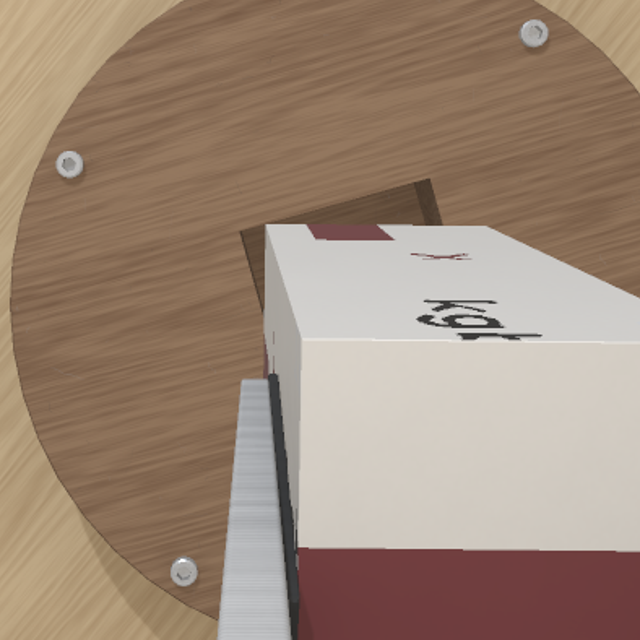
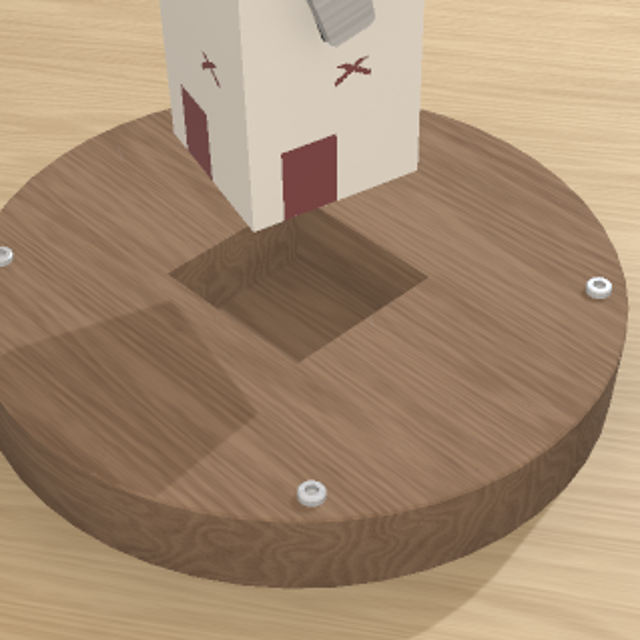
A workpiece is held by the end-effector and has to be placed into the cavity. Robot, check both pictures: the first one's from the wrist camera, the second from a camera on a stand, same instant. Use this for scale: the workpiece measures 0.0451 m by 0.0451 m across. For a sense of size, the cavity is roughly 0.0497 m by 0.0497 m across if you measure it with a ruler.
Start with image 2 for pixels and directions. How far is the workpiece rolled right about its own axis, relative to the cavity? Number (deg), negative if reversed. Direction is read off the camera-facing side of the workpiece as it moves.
-16.4

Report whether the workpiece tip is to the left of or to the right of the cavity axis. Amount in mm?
2 mm left

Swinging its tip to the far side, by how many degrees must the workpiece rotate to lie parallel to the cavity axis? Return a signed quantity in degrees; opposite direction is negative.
-2.6

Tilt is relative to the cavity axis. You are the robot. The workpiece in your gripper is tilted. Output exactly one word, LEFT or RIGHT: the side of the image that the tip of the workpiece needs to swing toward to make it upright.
LEFT

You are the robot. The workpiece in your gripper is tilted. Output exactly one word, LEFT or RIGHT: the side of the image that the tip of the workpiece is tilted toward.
RIGHT

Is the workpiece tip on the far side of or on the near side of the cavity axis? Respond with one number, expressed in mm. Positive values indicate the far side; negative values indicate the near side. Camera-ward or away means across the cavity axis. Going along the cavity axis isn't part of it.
2

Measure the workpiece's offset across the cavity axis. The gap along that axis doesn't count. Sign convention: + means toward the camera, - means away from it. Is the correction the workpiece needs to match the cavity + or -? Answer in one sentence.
The correction is +.

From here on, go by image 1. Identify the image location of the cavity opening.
(361, 299)

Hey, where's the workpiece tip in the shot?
(373, 333)

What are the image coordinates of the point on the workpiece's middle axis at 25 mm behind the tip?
(398, 372)

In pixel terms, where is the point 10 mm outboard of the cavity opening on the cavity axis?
(367, 306)

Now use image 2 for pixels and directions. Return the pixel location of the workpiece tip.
(293, 151)

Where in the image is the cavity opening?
(297, 275)

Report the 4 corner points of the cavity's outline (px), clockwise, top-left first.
(167, 273), (298, 196), (429, 276), (296, 364)

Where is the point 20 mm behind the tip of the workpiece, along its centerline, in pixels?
(290, 84)

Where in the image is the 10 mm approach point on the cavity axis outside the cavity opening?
(298, 245)

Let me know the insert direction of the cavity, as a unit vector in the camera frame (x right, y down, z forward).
[0.03, 0.68, 0.73]

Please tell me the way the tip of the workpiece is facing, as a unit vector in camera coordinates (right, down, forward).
[0.08, 0.64, 0.76]

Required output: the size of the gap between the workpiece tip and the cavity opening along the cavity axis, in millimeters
38

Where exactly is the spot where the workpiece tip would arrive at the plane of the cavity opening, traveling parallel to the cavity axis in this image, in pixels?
(290, 269)

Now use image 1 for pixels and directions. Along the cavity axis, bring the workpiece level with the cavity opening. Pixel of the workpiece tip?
(349, 301)

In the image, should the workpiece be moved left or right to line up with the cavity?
Right
